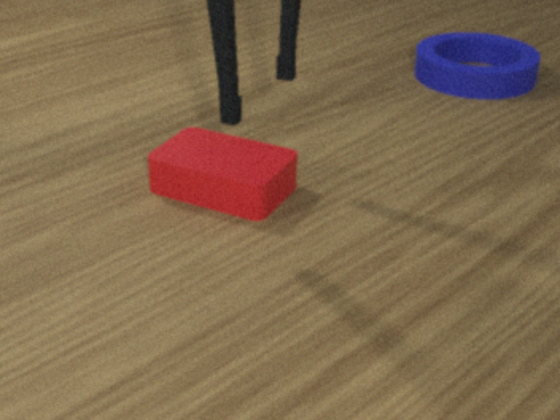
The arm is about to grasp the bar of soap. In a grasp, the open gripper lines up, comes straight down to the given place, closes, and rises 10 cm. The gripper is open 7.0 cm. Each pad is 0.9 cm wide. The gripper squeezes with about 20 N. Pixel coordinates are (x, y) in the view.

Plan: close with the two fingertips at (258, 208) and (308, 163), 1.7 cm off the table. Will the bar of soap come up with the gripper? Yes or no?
No
